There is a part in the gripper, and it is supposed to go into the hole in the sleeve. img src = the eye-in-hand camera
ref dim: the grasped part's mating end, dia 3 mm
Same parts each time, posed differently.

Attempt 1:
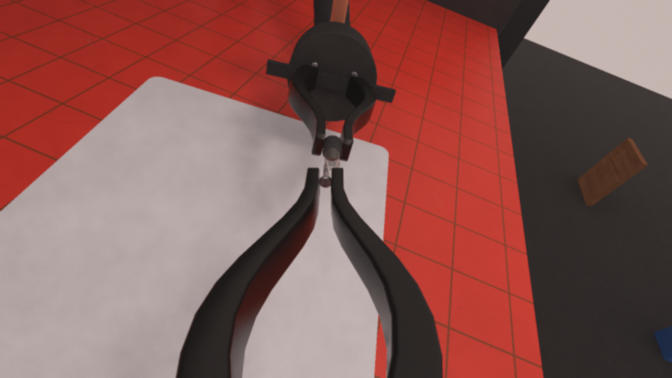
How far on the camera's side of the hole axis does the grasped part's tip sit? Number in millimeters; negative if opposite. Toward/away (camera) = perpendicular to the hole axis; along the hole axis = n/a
4

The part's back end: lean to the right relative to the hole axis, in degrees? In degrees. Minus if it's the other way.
-1
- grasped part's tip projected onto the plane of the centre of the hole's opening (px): (327, 157)
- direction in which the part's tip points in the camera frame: [0.01, -0.55, 0.84]

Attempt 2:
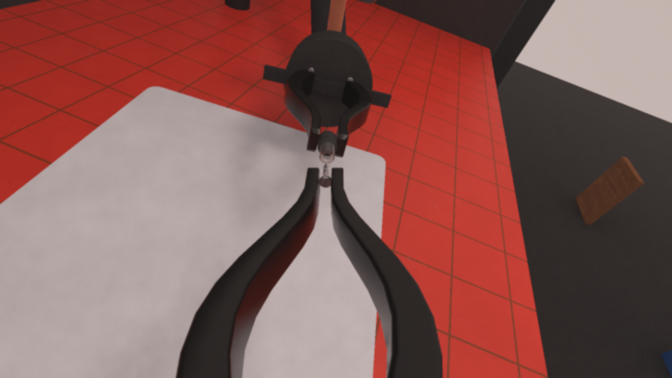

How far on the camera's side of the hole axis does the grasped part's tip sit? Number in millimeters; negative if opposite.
0

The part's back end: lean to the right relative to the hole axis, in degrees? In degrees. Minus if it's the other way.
0
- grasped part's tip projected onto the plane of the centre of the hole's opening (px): (326, 157)
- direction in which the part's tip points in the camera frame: [0.00, -0.54, 0.84]

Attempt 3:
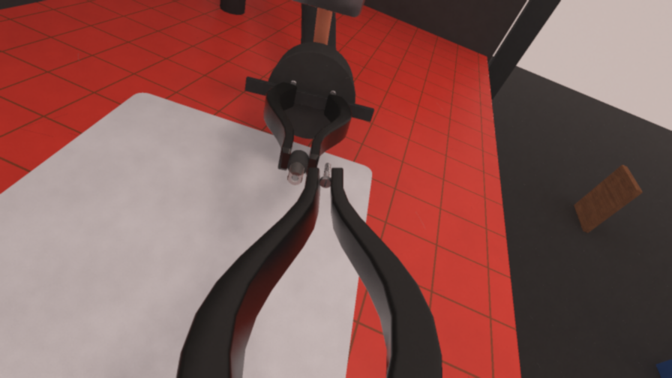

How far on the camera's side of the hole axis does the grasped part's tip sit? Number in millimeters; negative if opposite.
12

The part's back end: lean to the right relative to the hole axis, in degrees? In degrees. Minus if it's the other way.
-2
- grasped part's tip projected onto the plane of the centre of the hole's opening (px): (328, 163)
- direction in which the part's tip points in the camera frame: [0.05, -0.60, 0.80]

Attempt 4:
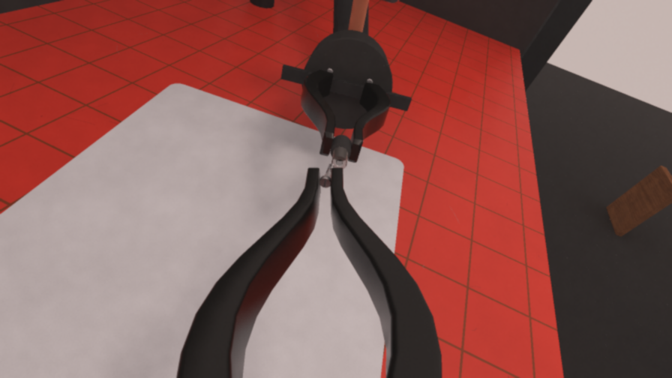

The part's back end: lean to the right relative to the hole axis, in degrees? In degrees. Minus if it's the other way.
-6
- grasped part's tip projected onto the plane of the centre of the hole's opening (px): (332, 162)
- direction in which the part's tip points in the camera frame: [0.18, -0.55, 0.81]

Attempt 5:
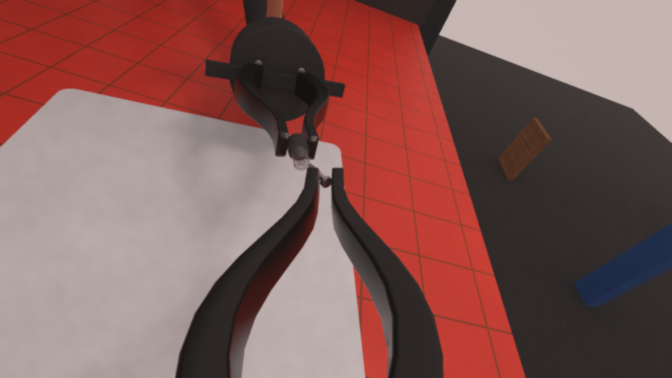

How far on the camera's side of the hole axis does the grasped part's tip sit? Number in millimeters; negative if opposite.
-1

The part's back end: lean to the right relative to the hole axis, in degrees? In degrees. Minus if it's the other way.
19
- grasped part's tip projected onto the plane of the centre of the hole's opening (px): (310, 163)
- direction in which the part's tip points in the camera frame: [-0.54, -0.57, 0.61]

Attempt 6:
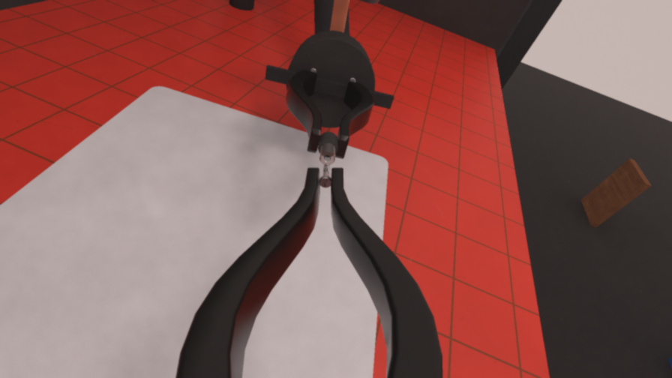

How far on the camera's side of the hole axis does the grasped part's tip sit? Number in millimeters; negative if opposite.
0

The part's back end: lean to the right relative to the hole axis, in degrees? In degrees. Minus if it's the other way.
0
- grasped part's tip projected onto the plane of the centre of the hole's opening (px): (327, 158)
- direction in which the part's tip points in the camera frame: [0.01, -0.55, 0.84]

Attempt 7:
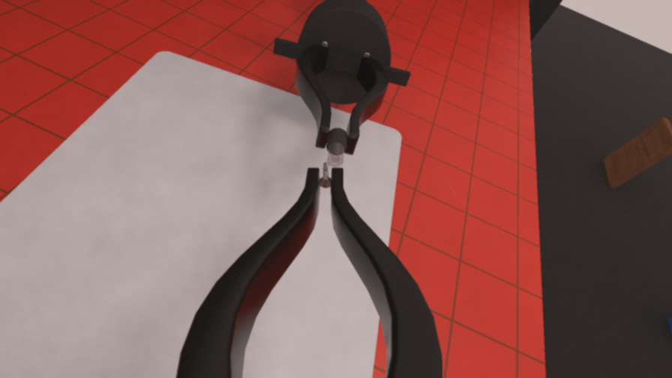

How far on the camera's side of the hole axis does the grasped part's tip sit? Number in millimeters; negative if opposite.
-1

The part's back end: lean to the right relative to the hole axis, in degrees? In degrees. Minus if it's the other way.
3
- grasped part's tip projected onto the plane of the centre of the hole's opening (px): (326, 160)
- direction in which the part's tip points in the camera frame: [-0.01, -0.63, 0.78]

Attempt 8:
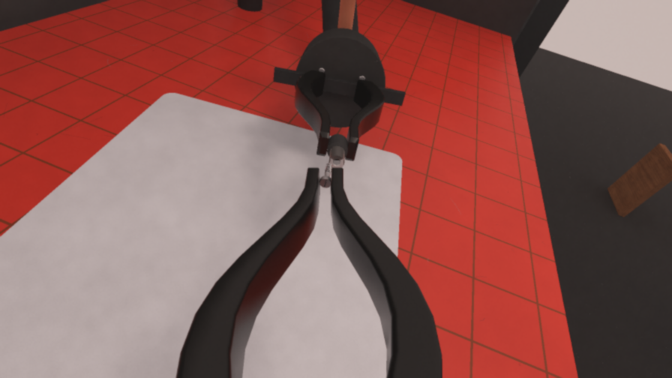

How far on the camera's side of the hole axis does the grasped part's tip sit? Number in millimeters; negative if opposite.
0

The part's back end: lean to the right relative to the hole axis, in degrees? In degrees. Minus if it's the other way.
-3
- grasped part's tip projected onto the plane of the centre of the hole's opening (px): (329, 162)
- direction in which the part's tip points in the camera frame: [0.09, -0.58, 0.81]
